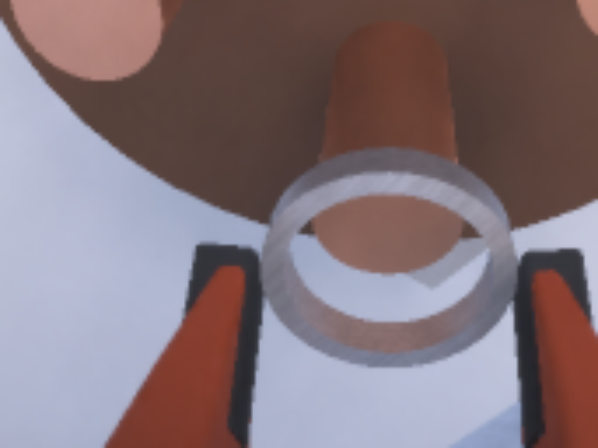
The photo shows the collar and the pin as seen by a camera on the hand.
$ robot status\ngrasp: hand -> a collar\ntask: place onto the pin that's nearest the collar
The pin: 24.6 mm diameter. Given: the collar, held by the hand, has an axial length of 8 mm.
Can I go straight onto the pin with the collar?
No. Swing the collar's tail end 9° further from the camera, pivoting on its leading end. Then guide it straight on.
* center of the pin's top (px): [387, 224]
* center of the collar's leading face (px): [389, 250]
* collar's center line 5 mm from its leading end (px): [388, 268]
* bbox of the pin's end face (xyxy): [312, 167, 463, 274]
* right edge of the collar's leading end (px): [511, 249]
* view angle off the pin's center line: 43°
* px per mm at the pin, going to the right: 6.2
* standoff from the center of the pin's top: 6 mm
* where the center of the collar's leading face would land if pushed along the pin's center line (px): [389, 225]
